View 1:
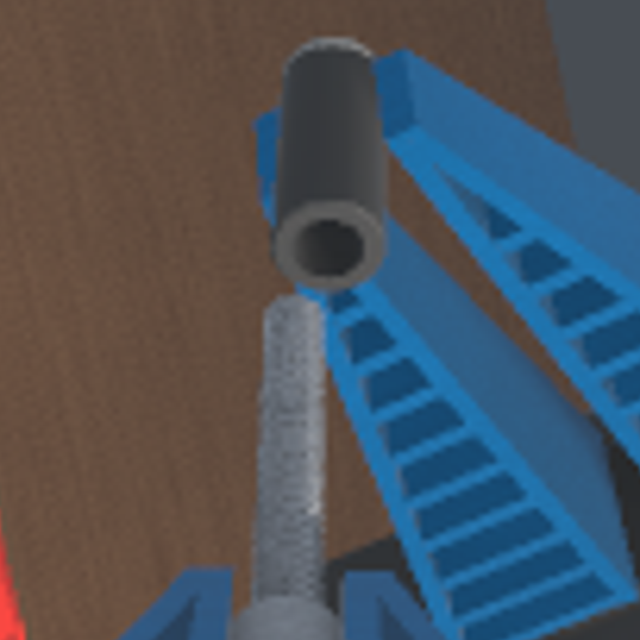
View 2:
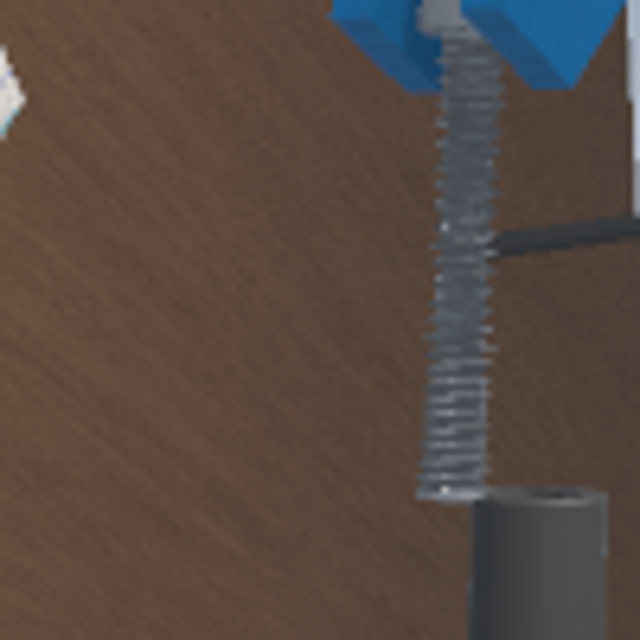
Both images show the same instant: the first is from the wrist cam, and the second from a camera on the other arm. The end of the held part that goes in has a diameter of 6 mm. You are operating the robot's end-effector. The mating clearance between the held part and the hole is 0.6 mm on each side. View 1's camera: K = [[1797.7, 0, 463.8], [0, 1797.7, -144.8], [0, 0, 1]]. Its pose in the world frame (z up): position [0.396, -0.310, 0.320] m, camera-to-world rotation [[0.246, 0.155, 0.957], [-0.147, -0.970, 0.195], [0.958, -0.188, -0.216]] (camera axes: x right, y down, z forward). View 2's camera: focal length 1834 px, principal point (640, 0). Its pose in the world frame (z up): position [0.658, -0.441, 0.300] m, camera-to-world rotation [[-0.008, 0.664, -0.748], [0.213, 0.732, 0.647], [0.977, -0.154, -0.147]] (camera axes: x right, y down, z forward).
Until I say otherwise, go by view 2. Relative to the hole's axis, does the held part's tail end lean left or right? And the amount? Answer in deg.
right, 1°

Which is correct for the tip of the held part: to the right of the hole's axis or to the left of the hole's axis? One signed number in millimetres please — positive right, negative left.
-7.3

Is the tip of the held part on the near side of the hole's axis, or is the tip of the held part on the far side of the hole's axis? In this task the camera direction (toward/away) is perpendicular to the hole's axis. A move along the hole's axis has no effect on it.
near side

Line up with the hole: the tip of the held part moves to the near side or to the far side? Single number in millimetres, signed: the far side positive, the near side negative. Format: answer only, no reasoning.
+5.3
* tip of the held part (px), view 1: (293, 316)
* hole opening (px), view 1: (328, 248)
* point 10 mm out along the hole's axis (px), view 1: (326, 318)
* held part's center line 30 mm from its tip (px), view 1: (287, 554)
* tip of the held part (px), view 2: (451, 496)
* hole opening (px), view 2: (540, 492)
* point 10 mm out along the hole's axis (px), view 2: (543, 373)
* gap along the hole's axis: 0.2 mm
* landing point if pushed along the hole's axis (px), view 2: (451, 499)
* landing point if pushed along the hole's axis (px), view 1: (293, 314)

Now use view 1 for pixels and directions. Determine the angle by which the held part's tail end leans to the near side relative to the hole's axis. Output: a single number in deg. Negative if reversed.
0
